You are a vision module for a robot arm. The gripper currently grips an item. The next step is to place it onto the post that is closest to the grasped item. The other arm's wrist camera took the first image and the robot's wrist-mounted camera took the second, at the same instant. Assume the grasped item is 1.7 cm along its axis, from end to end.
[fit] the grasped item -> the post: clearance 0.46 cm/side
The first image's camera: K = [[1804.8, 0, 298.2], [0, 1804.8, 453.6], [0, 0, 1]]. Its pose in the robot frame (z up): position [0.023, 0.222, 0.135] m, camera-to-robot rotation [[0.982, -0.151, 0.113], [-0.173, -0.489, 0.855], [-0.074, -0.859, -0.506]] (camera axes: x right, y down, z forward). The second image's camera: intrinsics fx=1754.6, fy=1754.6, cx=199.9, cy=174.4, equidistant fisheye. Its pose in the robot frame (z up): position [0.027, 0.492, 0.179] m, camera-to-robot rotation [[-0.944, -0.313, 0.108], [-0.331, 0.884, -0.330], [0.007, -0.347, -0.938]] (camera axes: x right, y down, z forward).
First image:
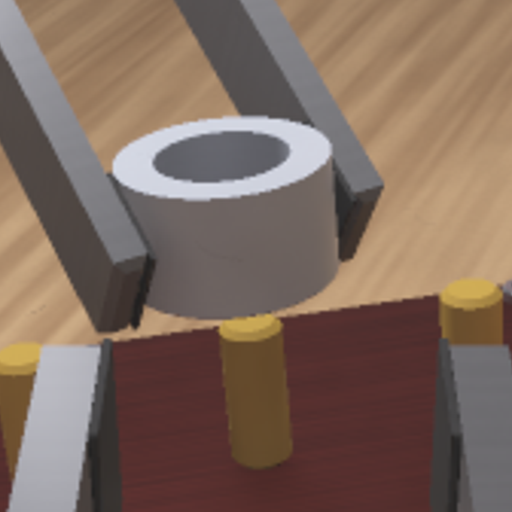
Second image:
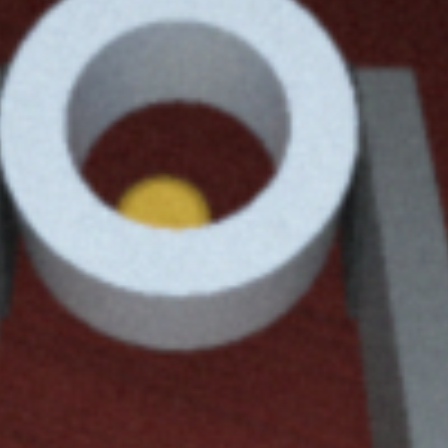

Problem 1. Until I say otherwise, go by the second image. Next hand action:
It's lined up and straight, so slide it straight on.
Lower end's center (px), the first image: [233, 273]
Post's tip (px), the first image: [249, 320]
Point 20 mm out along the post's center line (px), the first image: [235, 183]
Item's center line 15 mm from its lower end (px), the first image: [222, 168]
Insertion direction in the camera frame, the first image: [0.07, 0.86, 0.51]
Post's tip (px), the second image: [162, 217]
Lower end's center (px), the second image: [178, 193]
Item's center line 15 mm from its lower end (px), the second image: [177, 130]
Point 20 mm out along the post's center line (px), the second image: [159, 137]
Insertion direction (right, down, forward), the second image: [-0.01, 0.35, 0.94]
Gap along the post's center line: 7 mm
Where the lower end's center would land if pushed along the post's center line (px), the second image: [178, 220]
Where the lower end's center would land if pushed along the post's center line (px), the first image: [238, 323]

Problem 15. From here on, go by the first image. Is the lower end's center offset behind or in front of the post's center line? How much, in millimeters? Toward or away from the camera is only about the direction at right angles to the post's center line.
0 mm
